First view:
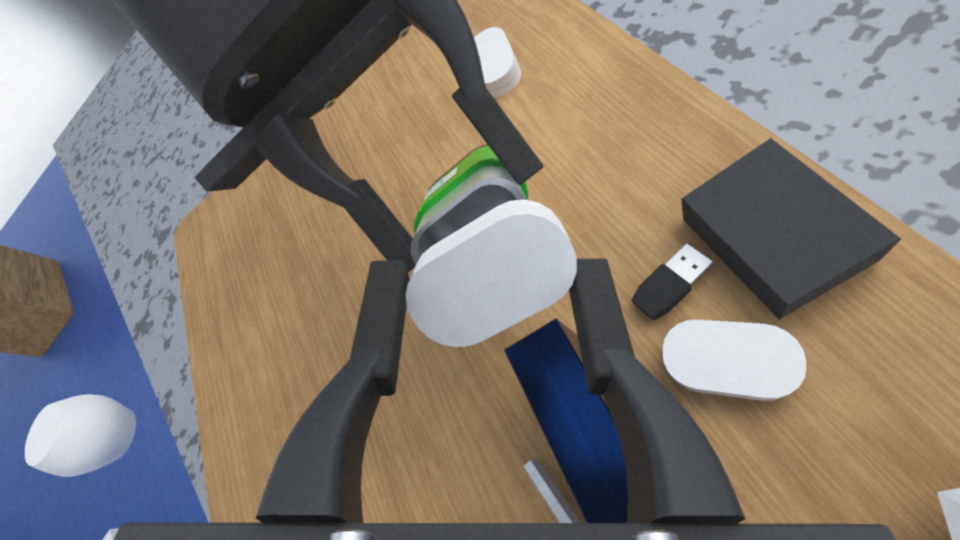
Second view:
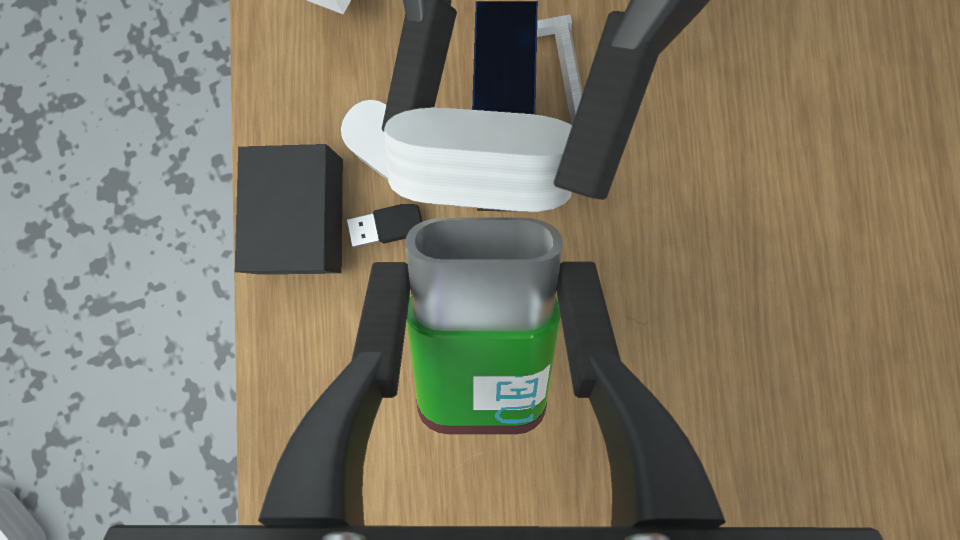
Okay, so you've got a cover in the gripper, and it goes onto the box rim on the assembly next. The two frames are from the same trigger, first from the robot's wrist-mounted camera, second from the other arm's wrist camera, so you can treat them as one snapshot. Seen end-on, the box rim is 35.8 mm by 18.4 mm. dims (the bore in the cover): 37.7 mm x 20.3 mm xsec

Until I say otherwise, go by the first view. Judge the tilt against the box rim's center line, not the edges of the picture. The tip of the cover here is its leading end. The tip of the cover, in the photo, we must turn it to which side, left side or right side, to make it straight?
left
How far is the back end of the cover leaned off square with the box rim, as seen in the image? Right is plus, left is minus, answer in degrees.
-2°
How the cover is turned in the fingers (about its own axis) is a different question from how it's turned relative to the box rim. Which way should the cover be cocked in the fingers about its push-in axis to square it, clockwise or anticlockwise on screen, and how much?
clockwise, 32°
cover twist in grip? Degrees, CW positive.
-32°
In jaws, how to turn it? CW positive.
+32°
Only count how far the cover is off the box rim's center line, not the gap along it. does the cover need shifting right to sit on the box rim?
no
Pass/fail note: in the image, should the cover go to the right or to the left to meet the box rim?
To the left
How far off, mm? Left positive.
-5.3 mm
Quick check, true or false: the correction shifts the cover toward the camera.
True
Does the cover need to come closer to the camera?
Yes.
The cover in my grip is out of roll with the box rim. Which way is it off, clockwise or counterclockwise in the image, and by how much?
Clockwise, by 6°.
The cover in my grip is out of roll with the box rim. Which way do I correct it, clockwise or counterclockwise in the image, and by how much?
Counterclockwise, by 6°.
